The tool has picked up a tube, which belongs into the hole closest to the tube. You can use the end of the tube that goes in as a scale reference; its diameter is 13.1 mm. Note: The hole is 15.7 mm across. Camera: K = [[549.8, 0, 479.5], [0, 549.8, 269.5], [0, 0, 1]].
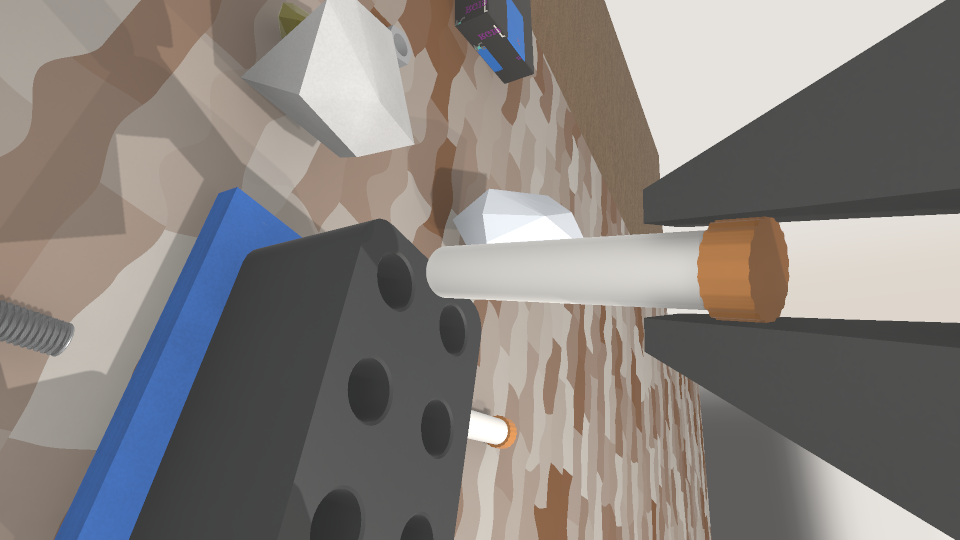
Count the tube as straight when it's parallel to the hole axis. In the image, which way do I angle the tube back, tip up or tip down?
Tip down

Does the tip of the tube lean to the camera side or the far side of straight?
It leans to the far side, by 20°.

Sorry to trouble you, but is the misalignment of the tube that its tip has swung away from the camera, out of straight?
Yes

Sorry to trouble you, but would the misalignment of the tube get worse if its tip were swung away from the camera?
Yes

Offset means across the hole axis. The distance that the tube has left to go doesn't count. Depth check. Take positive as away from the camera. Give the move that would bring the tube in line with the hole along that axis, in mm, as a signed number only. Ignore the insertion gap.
+3.2

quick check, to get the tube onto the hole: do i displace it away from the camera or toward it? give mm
away from the camera, 3.2 mm

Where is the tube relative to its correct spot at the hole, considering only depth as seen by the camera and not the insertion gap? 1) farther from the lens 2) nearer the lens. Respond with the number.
2
